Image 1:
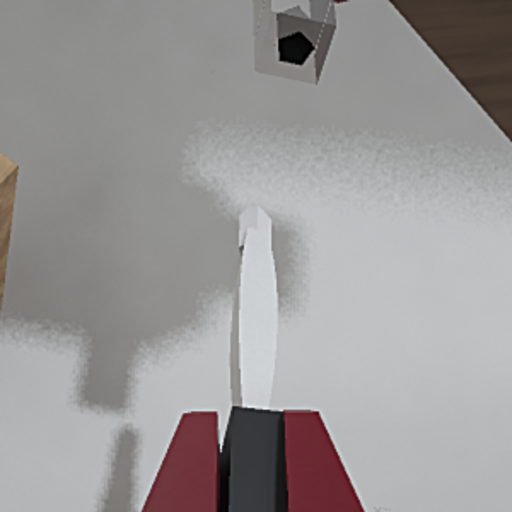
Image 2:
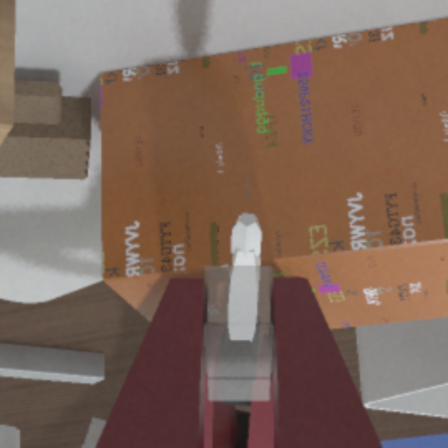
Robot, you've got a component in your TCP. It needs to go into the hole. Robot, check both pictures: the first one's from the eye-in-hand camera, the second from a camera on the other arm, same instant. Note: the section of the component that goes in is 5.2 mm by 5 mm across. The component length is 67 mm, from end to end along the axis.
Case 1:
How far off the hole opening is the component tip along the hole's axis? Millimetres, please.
0 mm
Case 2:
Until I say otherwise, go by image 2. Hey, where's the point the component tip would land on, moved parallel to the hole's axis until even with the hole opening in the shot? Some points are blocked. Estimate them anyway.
[247, 218]
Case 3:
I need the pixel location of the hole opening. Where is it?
[238, 373]
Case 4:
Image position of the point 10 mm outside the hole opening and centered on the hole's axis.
[238, 400]
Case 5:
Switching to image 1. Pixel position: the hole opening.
[294, 49]
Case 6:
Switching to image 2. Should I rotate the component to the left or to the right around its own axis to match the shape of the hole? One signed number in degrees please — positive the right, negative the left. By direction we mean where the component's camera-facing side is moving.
4
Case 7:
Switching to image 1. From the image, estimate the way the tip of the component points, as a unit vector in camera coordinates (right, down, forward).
[0.00, -0.80, 0.60]
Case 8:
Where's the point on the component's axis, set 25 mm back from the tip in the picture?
[253, 324]
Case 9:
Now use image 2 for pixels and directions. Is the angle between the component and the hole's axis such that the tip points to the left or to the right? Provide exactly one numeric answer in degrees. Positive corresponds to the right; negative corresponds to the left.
1
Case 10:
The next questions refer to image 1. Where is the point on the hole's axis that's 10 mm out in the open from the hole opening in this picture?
[297, 90]
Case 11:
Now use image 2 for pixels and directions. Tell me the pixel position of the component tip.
[247, 219]
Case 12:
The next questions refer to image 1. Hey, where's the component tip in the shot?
[254, 211]
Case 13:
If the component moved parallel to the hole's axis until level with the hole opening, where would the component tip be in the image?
[254, 211]
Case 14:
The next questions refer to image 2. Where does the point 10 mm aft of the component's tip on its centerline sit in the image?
[246, 250]
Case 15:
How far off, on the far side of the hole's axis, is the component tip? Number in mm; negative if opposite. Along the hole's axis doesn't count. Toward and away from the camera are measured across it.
30
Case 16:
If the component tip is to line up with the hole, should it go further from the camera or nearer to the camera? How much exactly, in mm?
30 mm nearer
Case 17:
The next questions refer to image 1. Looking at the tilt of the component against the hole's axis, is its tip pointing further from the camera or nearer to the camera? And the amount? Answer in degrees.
1 degree nearer
